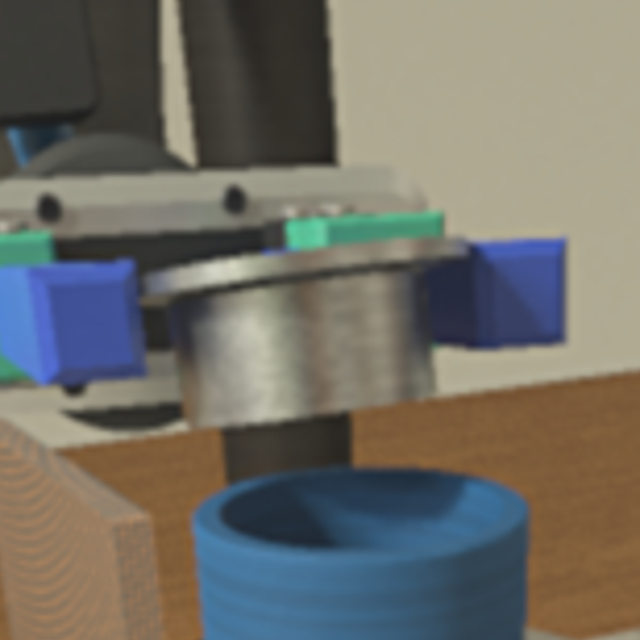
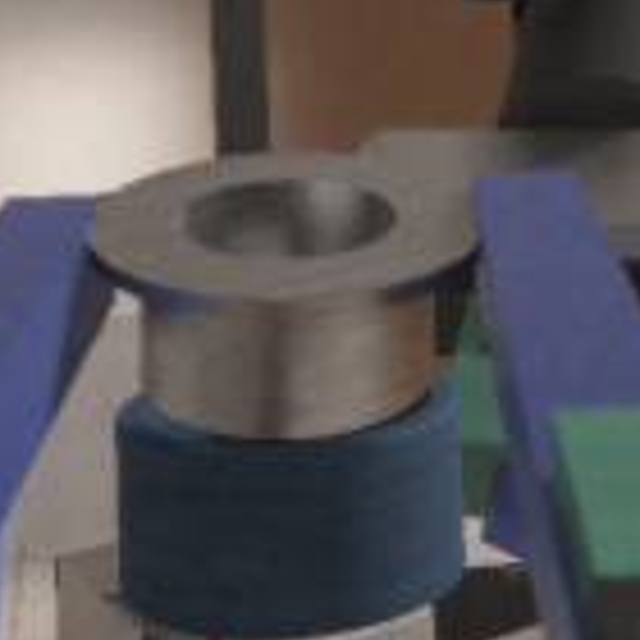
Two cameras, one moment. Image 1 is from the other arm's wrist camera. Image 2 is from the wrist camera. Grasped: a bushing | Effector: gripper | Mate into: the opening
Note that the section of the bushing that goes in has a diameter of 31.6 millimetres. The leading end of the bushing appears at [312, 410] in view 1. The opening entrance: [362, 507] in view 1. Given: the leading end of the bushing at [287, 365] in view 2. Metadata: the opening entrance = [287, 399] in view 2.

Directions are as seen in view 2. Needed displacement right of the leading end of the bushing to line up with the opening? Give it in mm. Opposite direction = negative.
-0.1

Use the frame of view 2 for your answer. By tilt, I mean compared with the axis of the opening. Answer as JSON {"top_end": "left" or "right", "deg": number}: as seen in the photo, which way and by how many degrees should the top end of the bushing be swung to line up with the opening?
{"top_end": "left", "deg": 2}

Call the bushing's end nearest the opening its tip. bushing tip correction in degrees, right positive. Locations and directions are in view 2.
2

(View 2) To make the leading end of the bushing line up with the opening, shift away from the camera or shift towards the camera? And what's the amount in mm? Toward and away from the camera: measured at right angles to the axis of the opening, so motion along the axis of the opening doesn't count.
away, 16.3 mm

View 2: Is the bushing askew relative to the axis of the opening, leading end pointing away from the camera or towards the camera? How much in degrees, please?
away, 11°

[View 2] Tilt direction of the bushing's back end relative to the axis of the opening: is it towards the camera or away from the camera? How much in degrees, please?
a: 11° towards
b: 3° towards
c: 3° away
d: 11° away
a
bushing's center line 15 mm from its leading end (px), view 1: [293, 277]
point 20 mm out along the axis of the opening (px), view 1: [356, 325]
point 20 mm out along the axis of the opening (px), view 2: [280, 225]
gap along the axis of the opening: 7.9 mm
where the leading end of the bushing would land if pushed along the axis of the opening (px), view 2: [290, 441]
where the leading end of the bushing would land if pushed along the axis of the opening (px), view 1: [315, 475]
